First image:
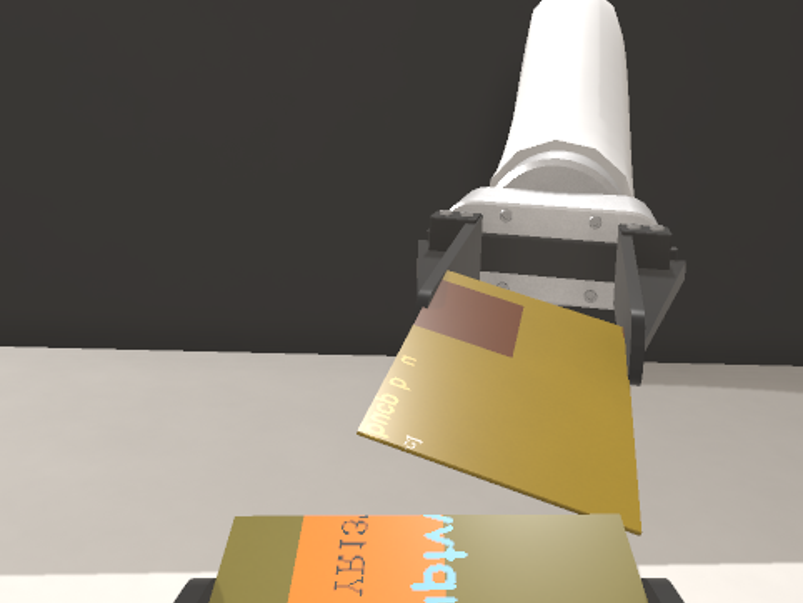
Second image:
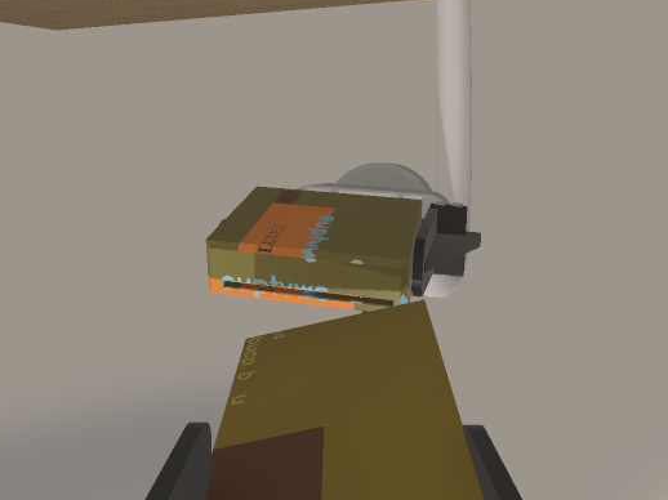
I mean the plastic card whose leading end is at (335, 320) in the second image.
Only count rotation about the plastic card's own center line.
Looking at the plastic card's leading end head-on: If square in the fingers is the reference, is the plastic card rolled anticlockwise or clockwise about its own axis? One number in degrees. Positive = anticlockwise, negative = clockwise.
-14
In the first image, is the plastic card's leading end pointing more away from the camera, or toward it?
toward
